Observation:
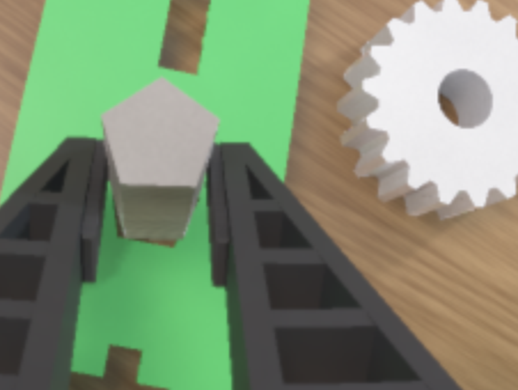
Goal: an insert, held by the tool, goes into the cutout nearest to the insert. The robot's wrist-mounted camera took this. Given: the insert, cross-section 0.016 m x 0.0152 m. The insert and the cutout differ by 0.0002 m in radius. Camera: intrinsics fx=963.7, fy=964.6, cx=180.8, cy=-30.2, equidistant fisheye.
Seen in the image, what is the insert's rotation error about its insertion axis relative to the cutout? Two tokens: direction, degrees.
anticlockwise 8
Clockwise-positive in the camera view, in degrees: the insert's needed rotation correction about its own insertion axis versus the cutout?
8°
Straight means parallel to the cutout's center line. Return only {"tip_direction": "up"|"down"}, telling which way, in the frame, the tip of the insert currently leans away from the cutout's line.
{"tip_direction": "down"}
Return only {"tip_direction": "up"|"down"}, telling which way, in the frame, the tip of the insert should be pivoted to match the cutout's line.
{"tip_direction": "up"}
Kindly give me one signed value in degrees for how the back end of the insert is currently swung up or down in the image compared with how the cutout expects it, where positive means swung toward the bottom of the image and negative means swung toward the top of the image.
-4°
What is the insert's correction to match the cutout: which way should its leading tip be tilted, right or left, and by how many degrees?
Left, 6 degrees
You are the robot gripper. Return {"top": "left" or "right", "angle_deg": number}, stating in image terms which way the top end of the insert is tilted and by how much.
{"top": "left", "angle_deg": 6}
